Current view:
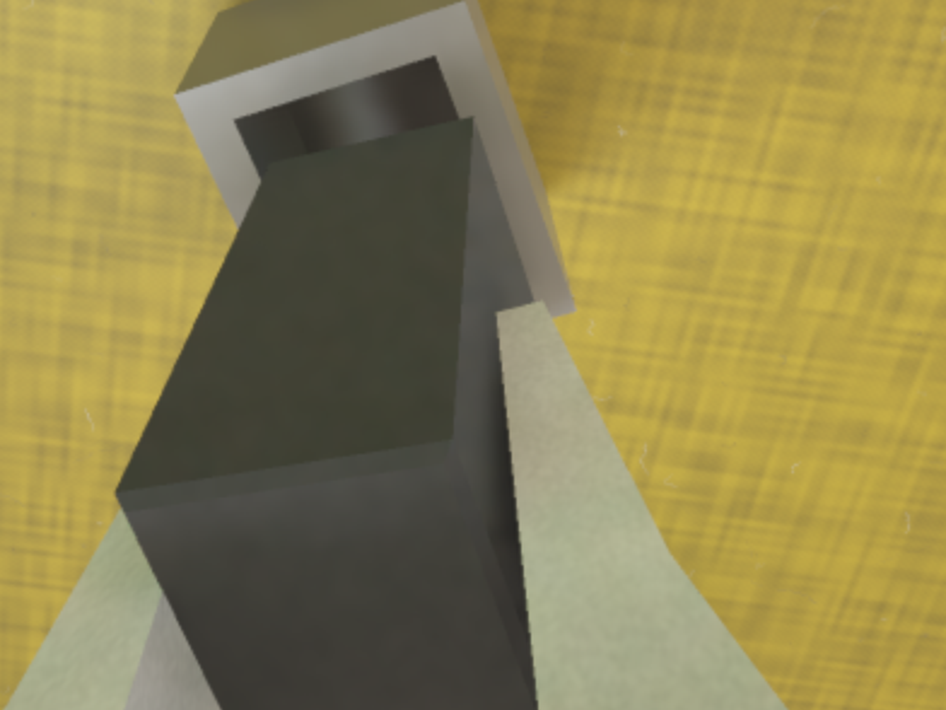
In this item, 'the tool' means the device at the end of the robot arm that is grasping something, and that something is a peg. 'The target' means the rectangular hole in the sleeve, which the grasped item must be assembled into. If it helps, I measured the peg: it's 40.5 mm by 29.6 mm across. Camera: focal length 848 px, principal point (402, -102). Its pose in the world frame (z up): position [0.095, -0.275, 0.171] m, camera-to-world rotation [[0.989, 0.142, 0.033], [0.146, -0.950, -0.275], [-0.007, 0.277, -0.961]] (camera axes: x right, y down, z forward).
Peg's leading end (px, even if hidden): (414, 259)
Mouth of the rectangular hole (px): (383, 207)
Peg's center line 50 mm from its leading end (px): (357, 646)
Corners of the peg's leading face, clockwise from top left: (280, 163), (468, 120), (545, 352), (366, 383)
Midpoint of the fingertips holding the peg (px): (384, 393)
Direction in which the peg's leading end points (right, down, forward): [0.11, -0.26, 0.96]
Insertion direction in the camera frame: [0.01, -0.28, 0.96]
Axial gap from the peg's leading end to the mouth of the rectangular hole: 4.4 mm
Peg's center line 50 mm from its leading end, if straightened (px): (418, 658)
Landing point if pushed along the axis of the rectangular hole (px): (414, 238)
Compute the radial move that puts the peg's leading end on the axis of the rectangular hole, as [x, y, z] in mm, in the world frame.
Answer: [-5.4, 4.6, 0.0]
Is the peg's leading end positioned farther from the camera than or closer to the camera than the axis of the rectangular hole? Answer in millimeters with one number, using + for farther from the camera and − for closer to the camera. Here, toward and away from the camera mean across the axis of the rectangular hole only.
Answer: 5.3
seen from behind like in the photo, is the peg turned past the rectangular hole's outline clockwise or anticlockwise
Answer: clockwise
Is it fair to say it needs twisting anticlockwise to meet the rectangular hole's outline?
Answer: Yes
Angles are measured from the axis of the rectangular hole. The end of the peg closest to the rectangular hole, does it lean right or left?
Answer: It leans right.
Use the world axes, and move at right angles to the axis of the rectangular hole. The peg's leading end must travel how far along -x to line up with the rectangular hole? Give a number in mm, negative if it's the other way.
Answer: 5.4
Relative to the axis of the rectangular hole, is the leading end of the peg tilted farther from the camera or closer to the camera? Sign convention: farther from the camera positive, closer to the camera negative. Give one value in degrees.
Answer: 1
